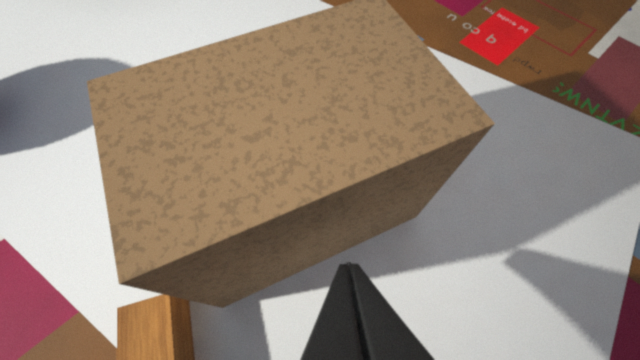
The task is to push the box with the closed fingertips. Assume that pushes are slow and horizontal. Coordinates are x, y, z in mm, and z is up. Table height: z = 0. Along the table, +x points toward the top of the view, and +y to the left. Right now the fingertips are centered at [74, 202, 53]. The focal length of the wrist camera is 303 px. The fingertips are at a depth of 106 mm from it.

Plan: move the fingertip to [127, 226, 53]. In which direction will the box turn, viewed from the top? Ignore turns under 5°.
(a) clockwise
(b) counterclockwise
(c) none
c

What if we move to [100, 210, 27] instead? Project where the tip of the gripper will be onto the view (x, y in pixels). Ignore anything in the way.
[324, 222]

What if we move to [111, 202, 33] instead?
[341, 197]

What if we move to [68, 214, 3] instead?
[315, 302]

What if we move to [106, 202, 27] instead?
[341, 212]

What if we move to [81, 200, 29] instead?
[347, 265]

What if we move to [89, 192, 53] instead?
[375, 229]

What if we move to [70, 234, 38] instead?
[262, 288]
